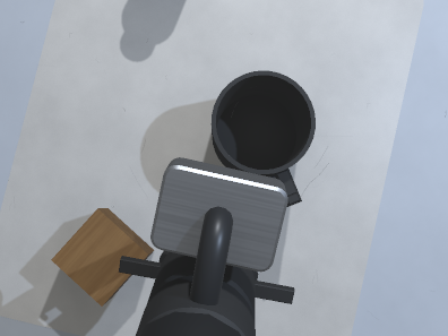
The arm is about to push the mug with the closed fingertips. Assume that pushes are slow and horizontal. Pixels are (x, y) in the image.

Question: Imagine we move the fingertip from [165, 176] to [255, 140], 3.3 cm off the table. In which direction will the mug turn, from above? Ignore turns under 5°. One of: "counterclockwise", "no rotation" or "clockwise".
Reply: no rotation

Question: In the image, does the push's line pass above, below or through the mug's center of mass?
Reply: Through it

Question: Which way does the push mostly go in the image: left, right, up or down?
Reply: right
